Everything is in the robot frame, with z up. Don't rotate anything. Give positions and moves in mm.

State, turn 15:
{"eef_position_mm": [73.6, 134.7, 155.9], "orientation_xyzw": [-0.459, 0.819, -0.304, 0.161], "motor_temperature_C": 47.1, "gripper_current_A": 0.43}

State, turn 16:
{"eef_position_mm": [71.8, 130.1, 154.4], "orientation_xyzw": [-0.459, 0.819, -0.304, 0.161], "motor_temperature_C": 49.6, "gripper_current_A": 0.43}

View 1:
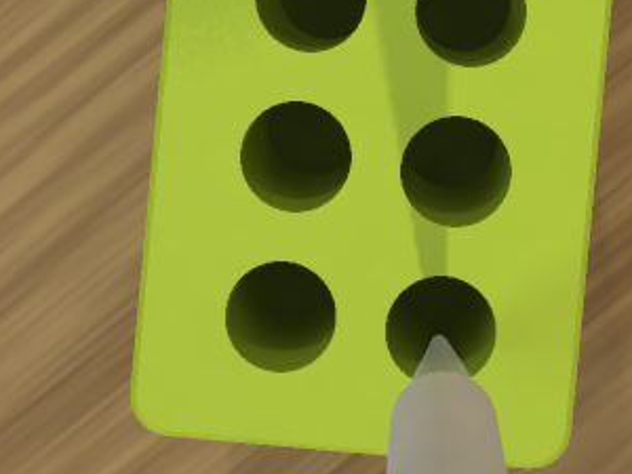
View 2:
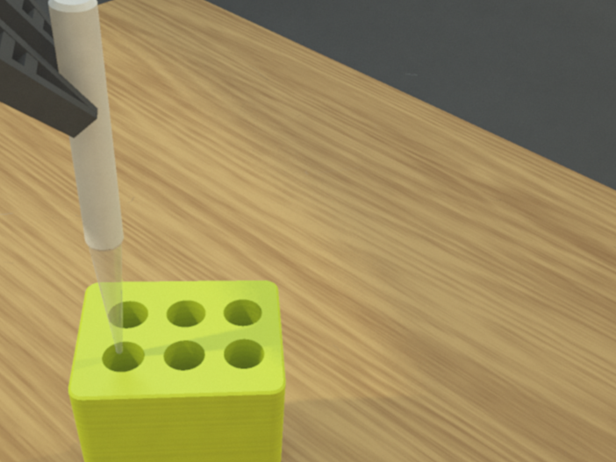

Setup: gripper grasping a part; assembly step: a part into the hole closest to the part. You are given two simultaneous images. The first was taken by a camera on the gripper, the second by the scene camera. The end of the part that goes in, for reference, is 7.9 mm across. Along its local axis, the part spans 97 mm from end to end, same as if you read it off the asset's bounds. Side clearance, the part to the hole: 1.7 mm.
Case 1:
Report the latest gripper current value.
0.43 A
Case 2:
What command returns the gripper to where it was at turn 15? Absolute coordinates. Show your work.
Now at [71.8, 130.1, 154.4]
Move by [1.8, 4.6, 1.5]
x: 71.8 + 1.8 = 73.6
y: 130.1 + 4.6 = 134.7
z: 154.4 + 1.5 = 155.9
Final answer: [73.6, 134.7, 155.9]
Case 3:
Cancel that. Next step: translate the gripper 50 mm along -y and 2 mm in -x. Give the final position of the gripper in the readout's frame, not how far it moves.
[69.8, 80.1, 154.4]
